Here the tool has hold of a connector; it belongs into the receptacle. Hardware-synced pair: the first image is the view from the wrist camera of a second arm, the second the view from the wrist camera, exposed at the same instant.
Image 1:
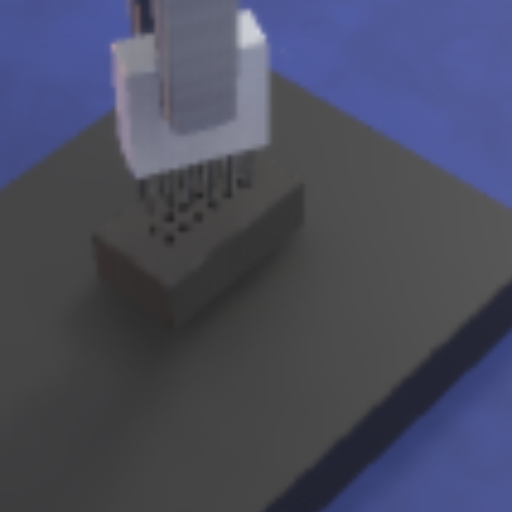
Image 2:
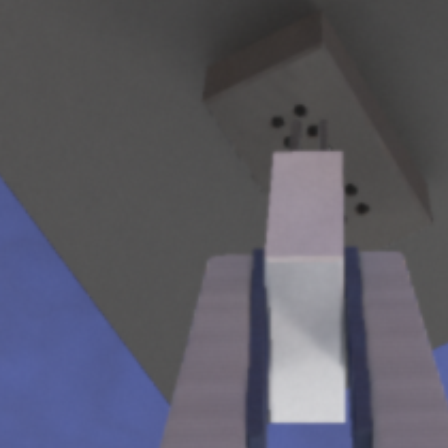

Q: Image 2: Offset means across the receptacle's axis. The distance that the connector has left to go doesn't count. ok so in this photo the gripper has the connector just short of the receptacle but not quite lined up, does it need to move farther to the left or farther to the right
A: farther to the right
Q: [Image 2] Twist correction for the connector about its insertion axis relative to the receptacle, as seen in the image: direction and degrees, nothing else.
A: counterclockwise 28°
